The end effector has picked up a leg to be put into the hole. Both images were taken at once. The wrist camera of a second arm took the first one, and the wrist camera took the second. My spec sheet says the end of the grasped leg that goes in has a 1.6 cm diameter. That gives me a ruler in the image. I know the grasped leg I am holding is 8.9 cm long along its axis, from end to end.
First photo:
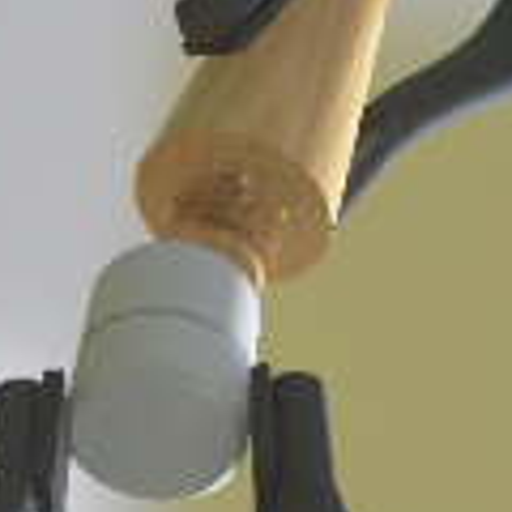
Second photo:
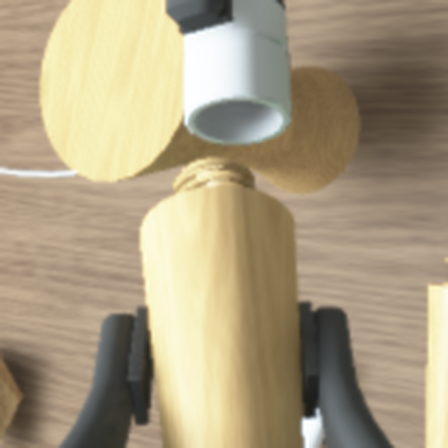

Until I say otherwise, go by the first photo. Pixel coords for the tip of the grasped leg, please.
(206, 271)
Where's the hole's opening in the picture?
(174, 308)
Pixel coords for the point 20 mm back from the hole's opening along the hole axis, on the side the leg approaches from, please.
(189, 217)
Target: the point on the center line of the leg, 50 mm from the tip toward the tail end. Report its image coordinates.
(300, 45)
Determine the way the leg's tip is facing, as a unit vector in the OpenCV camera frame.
[-0.29, 0.75, -0.60]
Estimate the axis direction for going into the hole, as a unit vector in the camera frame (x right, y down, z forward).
[-0.08, 0.65, -0.75]
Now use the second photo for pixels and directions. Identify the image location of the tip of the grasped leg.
(214, 182)
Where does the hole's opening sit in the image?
(238, 122)
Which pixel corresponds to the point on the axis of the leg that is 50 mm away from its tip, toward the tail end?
(232, 423)
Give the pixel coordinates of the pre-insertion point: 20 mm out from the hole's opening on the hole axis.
(240, 217)
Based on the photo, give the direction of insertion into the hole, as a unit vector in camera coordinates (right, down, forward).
[-0.04, -0.95, 0.30]
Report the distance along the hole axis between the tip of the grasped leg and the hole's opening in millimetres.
13 mm
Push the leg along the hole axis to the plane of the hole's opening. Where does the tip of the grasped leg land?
(213, 120)
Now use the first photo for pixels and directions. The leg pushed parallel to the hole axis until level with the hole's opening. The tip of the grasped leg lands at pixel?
(197, 334)
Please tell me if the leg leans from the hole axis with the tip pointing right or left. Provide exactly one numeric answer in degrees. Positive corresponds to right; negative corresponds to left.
-10.9
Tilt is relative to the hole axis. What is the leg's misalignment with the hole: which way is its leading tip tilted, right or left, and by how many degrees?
Left, 10.9 degrees
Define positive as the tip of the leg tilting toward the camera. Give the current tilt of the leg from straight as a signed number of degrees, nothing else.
-11.3
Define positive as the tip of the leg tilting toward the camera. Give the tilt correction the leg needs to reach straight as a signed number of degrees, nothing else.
11.3
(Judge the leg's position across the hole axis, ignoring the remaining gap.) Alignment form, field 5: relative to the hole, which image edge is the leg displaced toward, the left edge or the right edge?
Right edge
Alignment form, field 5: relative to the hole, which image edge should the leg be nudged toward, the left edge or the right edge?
Left edge
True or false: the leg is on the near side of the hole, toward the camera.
False
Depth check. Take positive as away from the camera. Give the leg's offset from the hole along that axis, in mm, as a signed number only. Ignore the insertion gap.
+3
